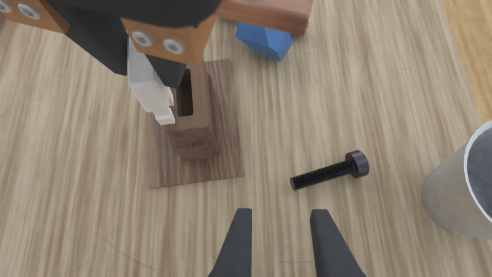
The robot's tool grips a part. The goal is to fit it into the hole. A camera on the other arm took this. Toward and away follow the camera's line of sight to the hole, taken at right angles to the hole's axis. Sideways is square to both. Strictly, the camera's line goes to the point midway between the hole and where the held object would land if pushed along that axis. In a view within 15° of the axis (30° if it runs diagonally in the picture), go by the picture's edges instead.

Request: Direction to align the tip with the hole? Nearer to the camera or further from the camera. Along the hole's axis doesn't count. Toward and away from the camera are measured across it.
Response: further
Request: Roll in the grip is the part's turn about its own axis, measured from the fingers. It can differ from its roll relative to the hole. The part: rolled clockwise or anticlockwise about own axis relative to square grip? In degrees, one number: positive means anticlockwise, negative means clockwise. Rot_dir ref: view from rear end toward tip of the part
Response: 24
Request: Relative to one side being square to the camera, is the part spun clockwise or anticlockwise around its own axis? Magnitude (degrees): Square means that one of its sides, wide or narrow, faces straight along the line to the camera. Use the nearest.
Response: clockwise, 19°
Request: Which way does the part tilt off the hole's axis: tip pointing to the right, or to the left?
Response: left
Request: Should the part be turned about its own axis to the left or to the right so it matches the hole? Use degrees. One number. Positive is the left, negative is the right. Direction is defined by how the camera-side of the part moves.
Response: 1
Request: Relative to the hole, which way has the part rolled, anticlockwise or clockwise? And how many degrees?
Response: anticlockwise, 1°
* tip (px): (166, 102)
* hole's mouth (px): (183, 91)
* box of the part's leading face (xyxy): [158, 80, 175, 125]
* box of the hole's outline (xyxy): [174, 68, 193, 117]
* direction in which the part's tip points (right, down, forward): [-0.02, 0.36, 0.93]
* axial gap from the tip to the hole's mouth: 5 mm
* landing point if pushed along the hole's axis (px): (169, 106)
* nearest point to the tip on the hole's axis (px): (181, 86)
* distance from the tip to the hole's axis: 10 mm
